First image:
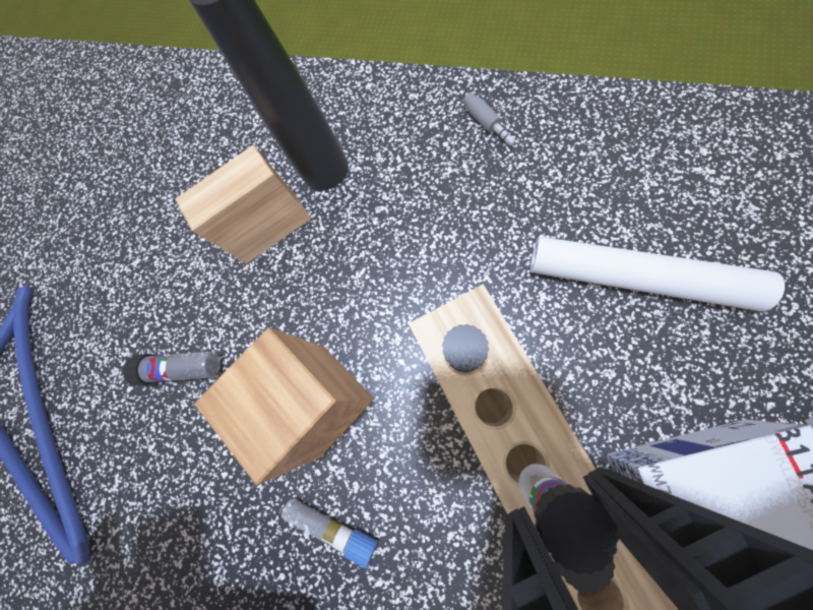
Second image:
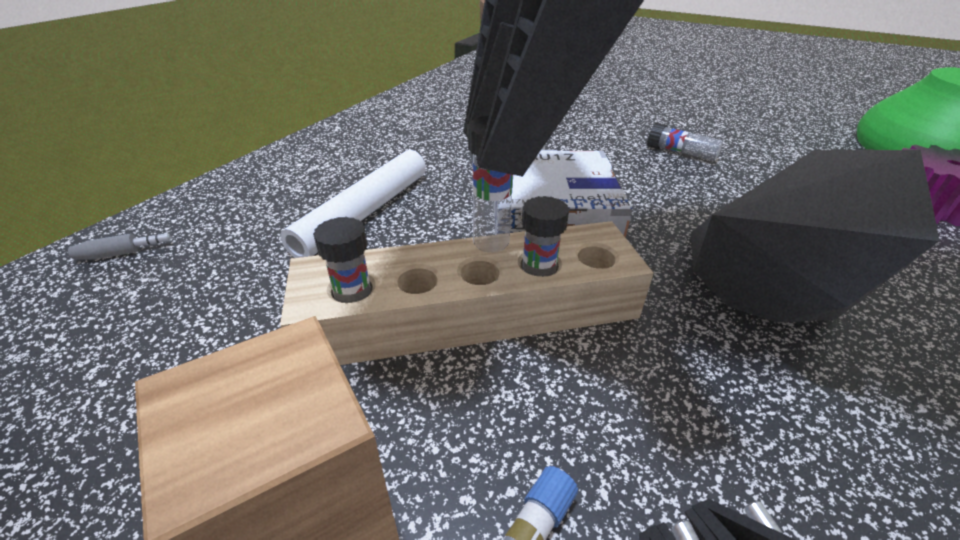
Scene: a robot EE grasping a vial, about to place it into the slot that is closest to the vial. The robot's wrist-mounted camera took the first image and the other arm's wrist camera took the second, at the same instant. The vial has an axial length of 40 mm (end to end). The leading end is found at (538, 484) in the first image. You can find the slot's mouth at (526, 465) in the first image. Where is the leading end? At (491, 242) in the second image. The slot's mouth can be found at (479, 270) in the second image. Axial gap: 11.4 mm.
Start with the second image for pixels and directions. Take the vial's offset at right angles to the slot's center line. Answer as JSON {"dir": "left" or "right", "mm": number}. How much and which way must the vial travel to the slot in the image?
{"dir": "left", "mm": 3.6}

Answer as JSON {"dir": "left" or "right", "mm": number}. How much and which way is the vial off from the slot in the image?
{"dir": "right", "mm": 3.6}

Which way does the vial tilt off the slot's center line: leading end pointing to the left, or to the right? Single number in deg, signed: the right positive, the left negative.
0.0

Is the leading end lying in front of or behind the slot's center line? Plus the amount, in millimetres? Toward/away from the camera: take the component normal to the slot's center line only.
Behind, 0.6 mm

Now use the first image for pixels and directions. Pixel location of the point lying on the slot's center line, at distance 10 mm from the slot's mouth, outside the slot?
(531, 471)

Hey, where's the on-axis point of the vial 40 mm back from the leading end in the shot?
(578, 531)

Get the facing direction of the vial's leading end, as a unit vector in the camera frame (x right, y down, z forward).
[0.15, 0.24, 0.96]

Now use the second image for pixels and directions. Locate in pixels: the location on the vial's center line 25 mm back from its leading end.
(493, 175)

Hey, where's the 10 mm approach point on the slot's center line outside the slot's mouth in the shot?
(480, 247)

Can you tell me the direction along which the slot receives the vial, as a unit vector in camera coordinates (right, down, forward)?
[-0.01, 0.78, 0.63]

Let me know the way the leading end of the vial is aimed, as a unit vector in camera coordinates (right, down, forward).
[-0.01, 0.78, 0.63]

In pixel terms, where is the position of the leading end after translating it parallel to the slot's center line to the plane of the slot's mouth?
(490, 269)

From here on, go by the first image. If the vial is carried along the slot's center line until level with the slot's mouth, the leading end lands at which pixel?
(531, 476)
